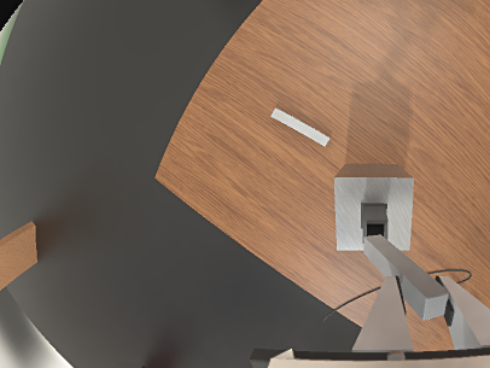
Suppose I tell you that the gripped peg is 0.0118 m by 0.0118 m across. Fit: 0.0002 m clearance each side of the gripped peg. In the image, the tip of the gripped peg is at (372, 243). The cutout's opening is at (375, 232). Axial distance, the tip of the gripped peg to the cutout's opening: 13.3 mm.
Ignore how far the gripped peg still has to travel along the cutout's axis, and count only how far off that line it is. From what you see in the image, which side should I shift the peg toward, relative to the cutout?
The right
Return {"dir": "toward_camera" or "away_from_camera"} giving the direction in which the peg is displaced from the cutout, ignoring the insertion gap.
{"dir": "away_from_camera"}
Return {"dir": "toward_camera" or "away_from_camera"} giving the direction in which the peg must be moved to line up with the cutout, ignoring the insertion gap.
{"dir": "toward_camera"}
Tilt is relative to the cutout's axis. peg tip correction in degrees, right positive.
20
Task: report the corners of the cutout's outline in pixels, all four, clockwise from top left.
(366, 223), (384, 223), (383, 240), (366, 240)
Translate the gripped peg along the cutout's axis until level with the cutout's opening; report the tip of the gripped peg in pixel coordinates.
(371, 236)
